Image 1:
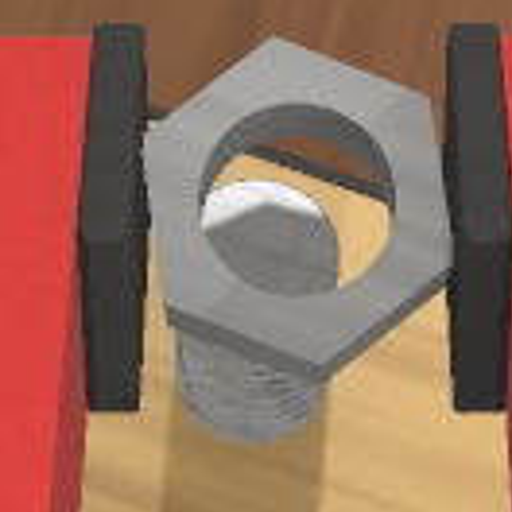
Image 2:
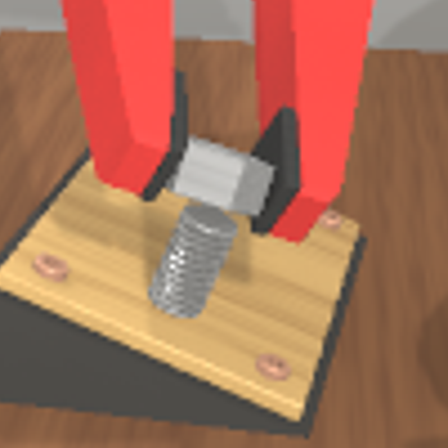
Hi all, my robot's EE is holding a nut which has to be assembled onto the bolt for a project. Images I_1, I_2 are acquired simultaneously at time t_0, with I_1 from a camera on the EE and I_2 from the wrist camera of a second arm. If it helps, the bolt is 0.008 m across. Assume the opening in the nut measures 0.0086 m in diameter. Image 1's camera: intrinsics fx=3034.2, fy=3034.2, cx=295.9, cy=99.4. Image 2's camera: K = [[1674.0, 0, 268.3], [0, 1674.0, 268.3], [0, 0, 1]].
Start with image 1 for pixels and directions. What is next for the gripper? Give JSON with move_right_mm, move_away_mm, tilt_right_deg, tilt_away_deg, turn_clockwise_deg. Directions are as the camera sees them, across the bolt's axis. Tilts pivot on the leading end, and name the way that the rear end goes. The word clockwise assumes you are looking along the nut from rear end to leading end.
{"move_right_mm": -1.8, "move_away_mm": 0.1, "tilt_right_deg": 0, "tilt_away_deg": 18, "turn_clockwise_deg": 0}
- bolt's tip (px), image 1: [256, 248]
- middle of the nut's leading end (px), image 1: [295, 228]
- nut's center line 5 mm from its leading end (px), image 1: [296, 206]
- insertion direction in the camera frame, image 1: [-0.03, 0.52, 0.86]
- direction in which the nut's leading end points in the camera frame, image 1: [-0.01, 0.23, 0.97]
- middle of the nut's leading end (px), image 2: [204, 199]
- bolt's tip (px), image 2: [211, 217]
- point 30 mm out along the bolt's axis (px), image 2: [300, 10]
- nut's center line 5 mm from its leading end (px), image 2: [217, 162]
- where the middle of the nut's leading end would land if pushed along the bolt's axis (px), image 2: [198, 213]
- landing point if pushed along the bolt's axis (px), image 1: [294, 251]
